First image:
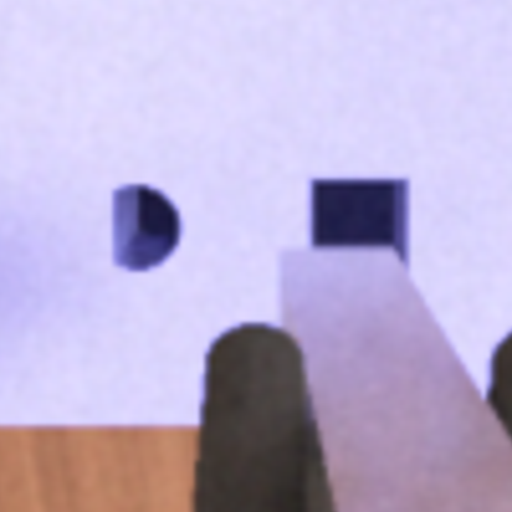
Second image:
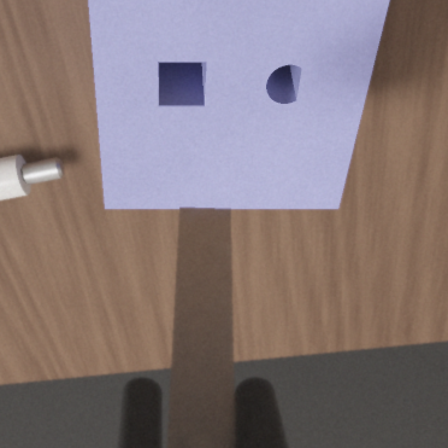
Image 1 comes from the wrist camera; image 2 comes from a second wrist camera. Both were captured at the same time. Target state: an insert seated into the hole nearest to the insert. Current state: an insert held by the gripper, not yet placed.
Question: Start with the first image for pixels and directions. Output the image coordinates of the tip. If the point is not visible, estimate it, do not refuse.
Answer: (335, 304)

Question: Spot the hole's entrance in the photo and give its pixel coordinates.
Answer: (358, 227)

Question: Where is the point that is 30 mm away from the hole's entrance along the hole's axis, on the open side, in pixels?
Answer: (369, 276)

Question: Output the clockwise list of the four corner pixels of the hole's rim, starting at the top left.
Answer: (309, 178), (407, 178), (406, 276), (309, 276)

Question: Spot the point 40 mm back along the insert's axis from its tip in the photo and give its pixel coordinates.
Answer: (391, 465)

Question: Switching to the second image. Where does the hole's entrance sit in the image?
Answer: (182, 84)

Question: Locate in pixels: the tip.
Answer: (204, 227)

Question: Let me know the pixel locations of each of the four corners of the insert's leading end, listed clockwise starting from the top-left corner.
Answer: (179, 206), (230, 207), (227, 247), (178, 245)

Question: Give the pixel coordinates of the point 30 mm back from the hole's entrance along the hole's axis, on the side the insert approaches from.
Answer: (185, 187)

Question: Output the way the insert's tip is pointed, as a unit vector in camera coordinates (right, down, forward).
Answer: [0.05, -0.78, 0.62]

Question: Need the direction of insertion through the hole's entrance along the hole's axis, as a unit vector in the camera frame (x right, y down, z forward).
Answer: [0.00, -0.80, 0.60]

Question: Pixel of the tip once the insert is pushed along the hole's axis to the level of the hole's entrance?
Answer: (196, 82)

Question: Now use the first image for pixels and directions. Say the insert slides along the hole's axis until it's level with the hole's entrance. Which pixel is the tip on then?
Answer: (328, 232)

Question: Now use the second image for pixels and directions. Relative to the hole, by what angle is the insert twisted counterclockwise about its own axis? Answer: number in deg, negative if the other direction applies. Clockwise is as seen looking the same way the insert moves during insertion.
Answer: 0

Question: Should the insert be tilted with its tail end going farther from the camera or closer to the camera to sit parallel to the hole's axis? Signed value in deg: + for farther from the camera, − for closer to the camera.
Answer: 2

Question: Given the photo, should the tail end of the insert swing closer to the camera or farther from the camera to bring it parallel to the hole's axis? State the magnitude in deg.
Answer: farther, 2°

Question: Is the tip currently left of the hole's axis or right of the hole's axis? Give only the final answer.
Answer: right

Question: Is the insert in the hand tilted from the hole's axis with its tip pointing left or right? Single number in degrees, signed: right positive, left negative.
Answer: 3

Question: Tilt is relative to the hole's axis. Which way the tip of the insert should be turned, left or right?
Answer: It should be turned to the left.

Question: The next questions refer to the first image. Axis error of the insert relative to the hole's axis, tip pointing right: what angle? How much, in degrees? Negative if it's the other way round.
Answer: -3

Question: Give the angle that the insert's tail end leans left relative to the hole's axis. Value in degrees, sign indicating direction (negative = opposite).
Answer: -3
